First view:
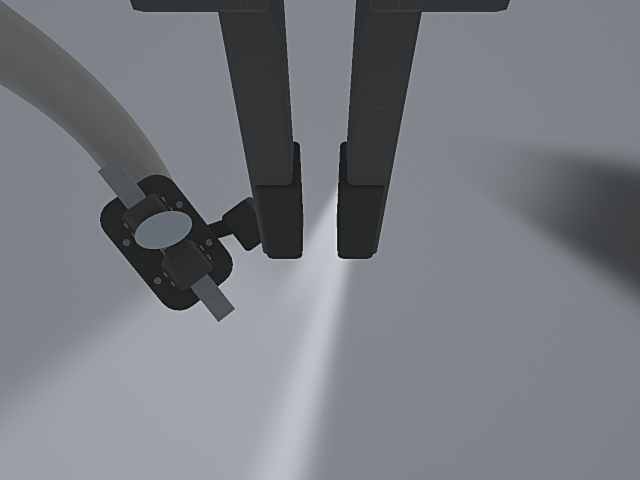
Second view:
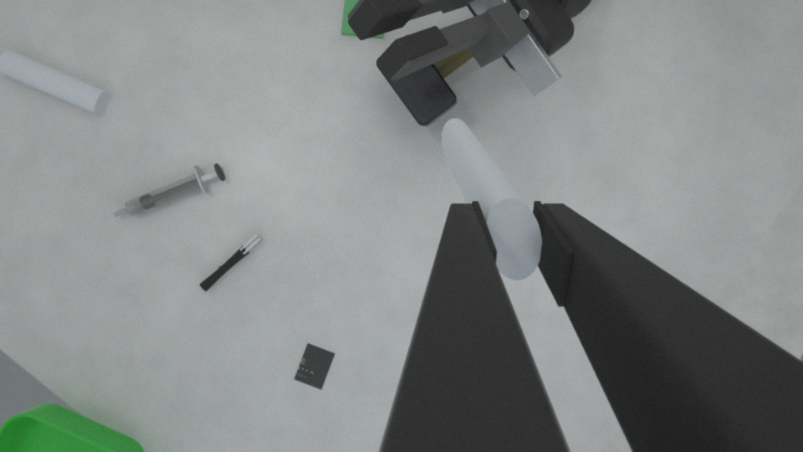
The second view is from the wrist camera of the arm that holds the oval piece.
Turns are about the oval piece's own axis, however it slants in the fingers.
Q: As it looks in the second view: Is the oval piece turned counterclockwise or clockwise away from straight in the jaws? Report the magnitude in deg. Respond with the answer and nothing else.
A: 16 deg counterclockwise
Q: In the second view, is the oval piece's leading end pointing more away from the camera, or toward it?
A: away
